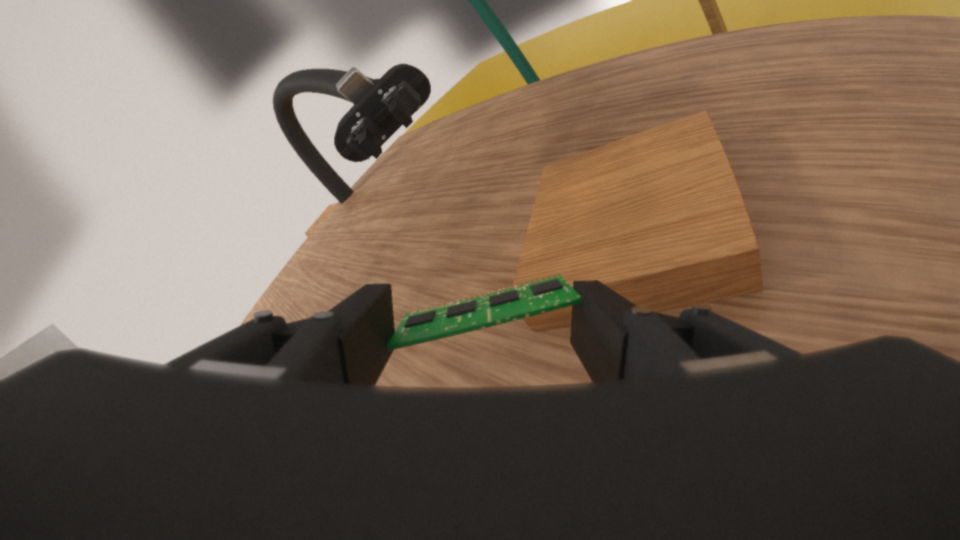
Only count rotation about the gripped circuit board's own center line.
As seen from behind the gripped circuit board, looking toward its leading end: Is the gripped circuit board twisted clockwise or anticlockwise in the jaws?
anticlockwise
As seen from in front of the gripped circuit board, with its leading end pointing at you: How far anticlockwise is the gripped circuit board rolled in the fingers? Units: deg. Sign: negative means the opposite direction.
-14
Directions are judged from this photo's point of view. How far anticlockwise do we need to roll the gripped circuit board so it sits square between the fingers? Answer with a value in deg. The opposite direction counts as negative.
-14
